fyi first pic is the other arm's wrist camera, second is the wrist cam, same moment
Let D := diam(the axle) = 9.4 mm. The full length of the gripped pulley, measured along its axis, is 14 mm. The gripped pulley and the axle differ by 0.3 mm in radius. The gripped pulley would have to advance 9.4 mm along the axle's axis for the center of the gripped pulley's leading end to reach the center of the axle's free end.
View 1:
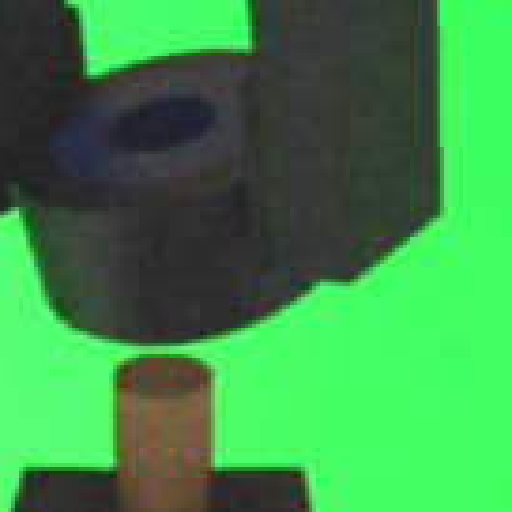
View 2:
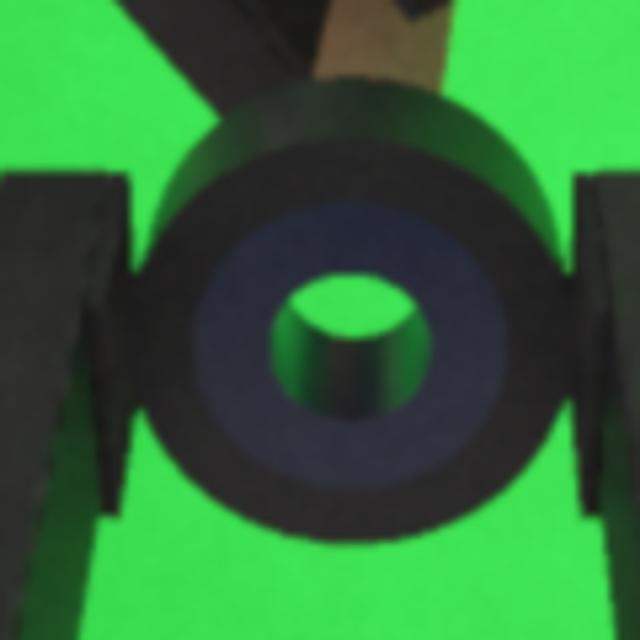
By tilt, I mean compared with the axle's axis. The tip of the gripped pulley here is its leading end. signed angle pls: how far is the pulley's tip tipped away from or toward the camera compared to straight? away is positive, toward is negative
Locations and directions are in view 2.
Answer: +14°
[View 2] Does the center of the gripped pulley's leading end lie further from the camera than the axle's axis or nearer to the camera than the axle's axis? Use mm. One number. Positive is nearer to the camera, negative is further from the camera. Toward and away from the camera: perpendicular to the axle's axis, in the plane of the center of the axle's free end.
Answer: -5.1
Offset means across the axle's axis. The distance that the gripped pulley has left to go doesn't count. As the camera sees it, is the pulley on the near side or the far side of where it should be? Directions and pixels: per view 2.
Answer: the far side
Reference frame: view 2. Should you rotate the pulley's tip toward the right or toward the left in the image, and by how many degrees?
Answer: Toward the right, 3°
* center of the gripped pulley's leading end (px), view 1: (196, 259)
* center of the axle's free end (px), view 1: (162, 374)
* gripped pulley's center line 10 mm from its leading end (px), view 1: (171, 164)
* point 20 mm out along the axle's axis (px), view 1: (160, 165)
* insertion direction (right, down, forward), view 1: [0.00, 0.95, 0.30]
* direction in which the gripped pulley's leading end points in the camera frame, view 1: [0.21, 0.88, 0.43]
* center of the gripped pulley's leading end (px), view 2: (354, 268)
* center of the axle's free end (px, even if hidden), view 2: (369, 132)
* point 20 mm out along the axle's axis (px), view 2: (337, 298)
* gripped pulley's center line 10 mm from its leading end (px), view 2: (351, 324)
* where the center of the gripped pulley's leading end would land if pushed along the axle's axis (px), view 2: (368, 193)
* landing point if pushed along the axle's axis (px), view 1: (196, 353)
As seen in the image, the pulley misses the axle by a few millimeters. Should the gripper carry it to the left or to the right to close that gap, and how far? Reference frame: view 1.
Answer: To the left, 3.1 mm
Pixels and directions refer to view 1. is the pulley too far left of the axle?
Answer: no
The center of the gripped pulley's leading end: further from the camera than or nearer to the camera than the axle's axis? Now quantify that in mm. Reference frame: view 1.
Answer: further, 4.1 mm
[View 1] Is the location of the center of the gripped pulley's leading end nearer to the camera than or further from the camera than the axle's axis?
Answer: further
